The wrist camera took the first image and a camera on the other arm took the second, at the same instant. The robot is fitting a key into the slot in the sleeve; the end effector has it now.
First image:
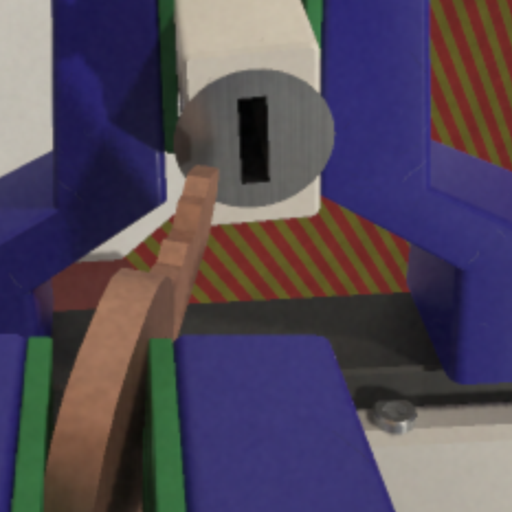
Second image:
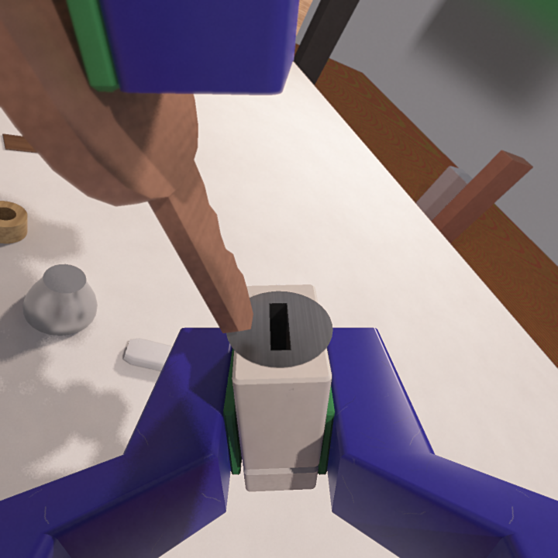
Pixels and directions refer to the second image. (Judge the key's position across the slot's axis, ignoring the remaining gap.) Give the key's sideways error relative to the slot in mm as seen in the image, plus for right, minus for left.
-4.5 mm

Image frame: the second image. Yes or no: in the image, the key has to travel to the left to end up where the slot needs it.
No

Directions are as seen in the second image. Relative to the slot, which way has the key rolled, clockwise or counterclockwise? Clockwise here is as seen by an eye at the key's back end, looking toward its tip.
clockwise

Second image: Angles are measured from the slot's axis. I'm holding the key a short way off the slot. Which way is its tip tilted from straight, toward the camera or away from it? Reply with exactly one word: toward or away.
away

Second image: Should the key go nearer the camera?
No
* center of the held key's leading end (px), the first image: x=207, y=178
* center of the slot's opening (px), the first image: x=253, y=140
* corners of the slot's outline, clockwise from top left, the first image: x=237, y=98, x=267, y=95, x=269, y=181, x=241, y=184
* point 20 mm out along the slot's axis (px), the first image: x=286, y=281
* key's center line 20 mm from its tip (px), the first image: x=153, y=335
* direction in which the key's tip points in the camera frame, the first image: [0.26, -0.58, 0.78]
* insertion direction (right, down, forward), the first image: [-0.01, -0.54, 0.84]
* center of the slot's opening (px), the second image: x=279, y=325
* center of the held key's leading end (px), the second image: x=244, y=322
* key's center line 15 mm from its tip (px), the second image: x=195, y=223
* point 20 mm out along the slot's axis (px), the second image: x=280, y=183
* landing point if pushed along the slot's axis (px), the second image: x=245, y=336
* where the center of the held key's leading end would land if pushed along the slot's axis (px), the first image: x=205, y=163
